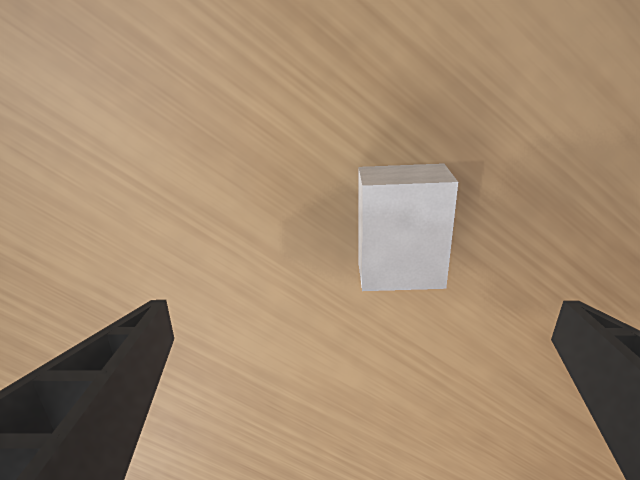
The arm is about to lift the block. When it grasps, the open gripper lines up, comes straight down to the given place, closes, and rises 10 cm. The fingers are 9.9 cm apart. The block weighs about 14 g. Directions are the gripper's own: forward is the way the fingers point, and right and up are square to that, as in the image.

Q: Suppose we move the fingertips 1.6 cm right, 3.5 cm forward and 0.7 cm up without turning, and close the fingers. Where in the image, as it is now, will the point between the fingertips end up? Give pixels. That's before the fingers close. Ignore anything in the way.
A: [405, 231]

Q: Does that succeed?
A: Yes.
